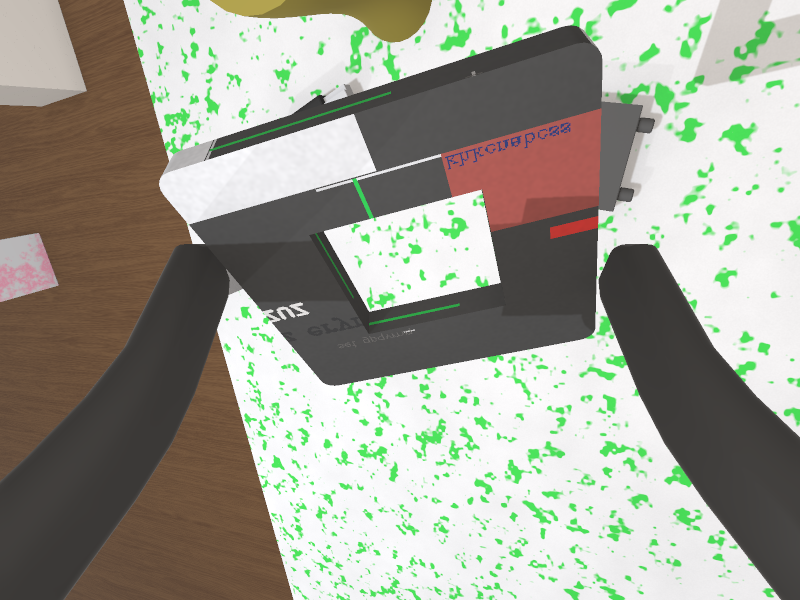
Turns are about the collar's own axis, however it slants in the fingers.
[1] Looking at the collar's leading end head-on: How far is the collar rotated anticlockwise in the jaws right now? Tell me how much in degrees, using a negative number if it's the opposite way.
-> -17

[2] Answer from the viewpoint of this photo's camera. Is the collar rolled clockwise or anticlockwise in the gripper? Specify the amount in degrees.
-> 17° anticlockwise

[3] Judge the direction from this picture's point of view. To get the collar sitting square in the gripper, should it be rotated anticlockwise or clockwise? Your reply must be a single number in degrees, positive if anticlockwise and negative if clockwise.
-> -17

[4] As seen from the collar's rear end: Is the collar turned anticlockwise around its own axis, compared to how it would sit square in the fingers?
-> yes
